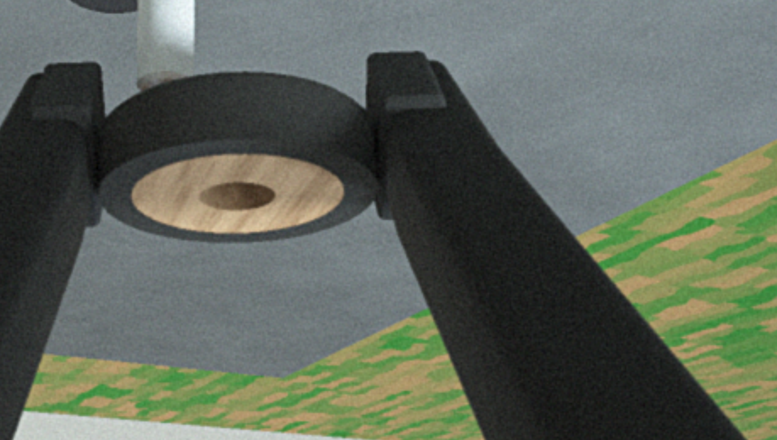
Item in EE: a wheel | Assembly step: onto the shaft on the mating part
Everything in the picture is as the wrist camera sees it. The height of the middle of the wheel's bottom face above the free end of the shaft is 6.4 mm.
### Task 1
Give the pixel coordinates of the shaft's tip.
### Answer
x=165, y=89
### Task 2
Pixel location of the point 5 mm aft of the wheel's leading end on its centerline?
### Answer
x=236, y=167
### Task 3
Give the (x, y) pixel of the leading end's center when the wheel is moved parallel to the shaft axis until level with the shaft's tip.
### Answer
x=233, y=87
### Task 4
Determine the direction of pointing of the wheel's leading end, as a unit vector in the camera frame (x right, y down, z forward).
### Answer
[0.00, -0.90, 0.44]
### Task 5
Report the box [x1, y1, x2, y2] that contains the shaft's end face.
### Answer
[141, 78, 188, 100]
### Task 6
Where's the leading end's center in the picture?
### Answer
x=235, y=131
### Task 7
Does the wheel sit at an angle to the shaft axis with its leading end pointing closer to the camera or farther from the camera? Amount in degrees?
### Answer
0 deg
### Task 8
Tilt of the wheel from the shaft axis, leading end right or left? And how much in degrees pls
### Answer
0 deg
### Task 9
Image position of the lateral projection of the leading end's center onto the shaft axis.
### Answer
x=165, y=133
